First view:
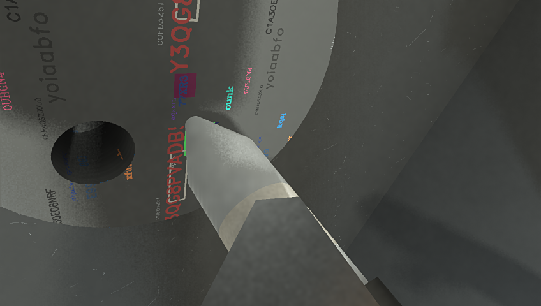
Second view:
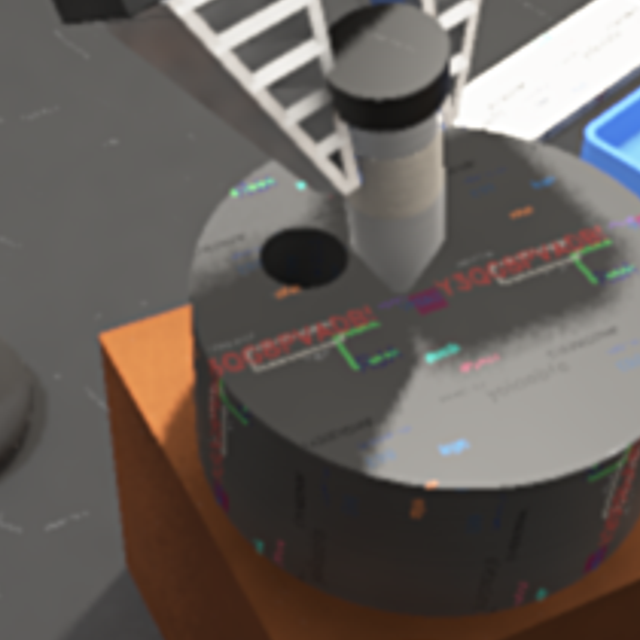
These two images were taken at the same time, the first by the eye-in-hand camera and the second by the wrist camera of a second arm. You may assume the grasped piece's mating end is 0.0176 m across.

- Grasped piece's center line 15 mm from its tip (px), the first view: (221, 163)
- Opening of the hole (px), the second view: (303, 257)
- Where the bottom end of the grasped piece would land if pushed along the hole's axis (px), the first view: (182, 110)
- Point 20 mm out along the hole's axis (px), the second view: (306, 181)
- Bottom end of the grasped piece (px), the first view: (193, 123)
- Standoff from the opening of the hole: 0.73 cm
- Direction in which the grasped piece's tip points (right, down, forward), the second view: [0.10, 0.51, 0.86]
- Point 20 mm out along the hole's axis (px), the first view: (115, 205)
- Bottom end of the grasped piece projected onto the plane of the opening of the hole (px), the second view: (397, 310)
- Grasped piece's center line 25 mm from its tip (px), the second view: (394, 200)
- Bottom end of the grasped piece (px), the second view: (400, 284)

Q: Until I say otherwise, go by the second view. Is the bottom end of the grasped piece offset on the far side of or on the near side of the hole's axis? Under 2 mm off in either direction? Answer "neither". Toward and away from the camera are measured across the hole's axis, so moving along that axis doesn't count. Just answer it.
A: Near side

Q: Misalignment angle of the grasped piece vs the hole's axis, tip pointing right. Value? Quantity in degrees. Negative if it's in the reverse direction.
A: 7
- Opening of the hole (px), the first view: (95, 154)

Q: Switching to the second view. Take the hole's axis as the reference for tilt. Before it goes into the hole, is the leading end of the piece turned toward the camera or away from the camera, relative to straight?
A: away

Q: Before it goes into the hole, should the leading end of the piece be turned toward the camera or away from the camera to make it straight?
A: toward
